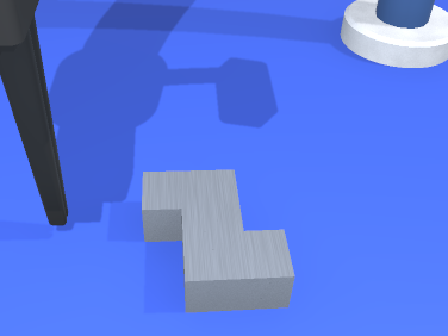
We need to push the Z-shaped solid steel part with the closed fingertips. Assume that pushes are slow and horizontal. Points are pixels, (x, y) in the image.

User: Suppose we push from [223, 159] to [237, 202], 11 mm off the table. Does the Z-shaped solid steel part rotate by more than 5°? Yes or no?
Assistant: Yes
